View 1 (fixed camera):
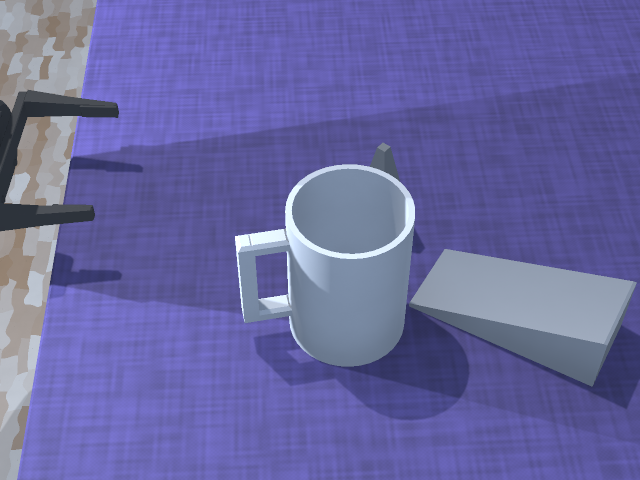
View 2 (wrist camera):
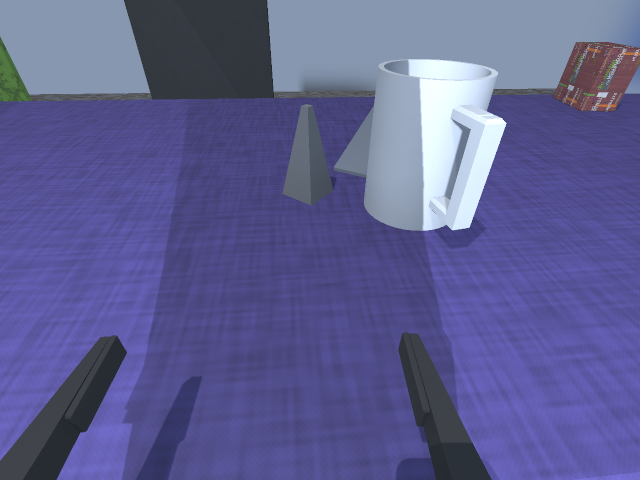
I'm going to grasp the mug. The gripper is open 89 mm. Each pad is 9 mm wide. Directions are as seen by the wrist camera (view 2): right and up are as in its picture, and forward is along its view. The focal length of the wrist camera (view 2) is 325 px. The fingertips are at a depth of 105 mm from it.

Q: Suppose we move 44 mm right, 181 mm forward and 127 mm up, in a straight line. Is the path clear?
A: No.

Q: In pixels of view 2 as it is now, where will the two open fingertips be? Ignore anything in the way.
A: (298, 133) and (398, 133)

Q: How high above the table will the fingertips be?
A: 34 mm

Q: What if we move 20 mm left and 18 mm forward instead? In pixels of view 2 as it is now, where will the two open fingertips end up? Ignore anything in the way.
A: (97, 327) and (334, 325)

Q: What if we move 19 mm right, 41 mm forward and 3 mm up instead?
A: (221, 307) and (419, 305)

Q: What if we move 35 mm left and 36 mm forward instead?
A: (92, 316) and (300, 315)

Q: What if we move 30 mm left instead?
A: (29, 344) and (307, 341)

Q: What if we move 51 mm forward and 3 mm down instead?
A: (187, 315) and (373, 313)

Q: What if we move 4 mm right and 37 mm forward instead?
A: (184, 316) and (388, 314)

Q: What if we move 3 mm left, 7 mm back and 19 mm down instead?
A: (98, 415) and (394, 410)
